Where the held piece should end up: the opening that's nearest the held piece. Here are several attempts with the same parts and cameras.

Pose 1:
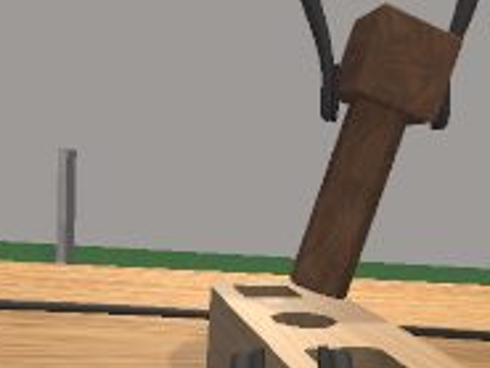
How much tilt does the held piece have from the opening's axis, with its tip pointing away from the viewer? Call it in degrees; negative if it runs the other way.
-6

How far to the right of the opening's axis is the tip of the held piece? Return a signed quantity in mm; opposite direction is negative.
4

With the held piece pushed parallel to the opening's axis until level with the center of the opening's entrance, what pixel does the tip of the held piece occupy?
[314, 318]

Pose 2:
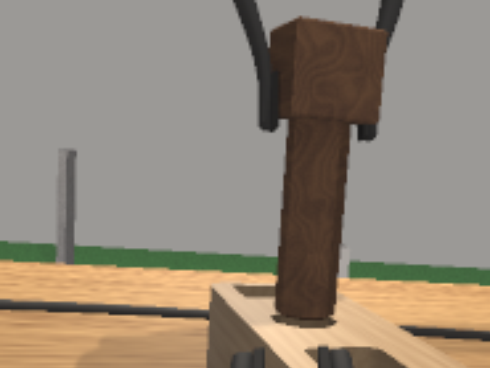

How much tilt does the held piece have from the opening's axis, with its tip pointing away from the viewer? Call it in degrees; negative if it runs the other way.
0

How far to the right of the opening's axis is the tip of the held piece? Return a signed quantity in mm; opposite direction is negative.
0

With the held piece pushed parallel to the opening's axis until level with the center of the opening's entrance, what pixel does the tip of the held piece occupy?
[303, 319]

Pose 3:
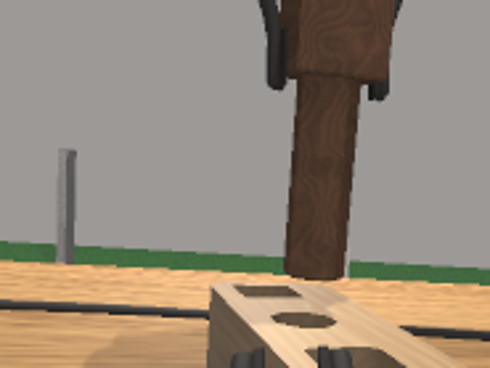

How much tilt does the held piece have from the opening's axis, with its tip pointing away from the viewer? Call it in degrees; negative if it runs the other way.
0

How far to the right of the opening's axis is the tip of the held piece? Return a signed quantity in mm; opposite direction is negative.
2

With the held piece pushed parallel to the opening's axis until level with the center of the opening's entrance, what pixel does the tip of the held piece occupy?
[309, 320]
